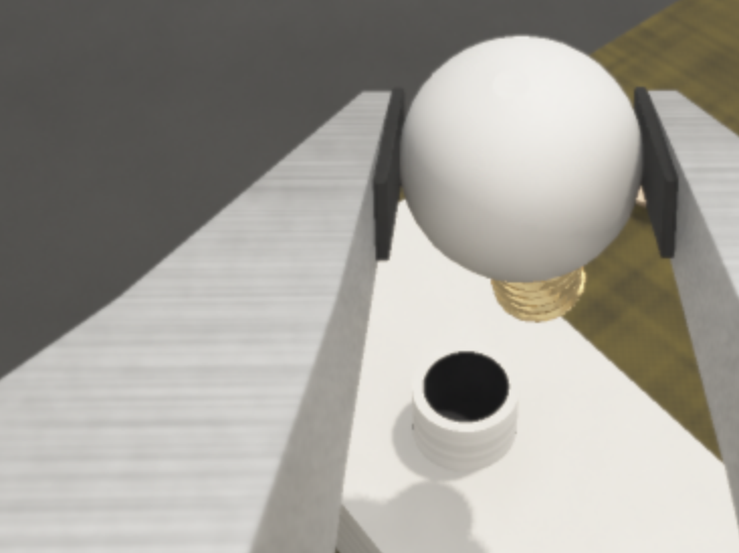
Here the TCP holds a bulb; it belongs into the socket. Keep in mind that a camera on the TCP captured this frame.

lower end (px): (538, 281)
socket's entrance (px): (466, 385)
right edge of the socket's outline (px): (509, 388)
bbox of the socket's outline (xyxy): [422, 351, 509, 422]
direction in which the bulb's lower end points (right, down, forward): [0.07, 0.64, 0.77]
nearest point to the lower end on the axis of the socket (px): (471, 237)
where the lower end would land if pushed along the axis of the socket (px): (525, 430)
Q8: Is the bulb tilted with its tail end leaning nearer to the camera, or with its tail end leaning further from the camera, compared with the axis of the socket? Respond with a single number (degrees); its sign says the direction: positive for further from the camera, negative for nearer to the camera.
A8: -14
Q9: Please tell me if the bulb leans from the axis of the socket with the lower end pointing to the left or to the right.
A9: right
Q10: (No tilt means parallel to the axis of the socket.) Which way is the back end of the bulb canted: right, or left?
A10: It's canted left.
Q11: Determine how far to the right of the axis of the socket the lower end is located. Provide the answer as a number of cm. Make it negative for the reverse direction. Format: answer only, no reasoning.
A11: 1.03
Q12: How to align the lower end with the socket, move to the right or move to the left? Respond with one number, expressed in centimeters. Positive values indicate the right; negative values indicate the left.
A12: -1.03
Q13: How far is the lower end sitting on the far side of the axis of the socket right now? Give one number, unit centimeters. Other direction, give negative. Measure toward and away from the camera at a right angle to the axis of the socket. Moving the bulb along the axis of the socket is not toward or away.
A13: -0.82
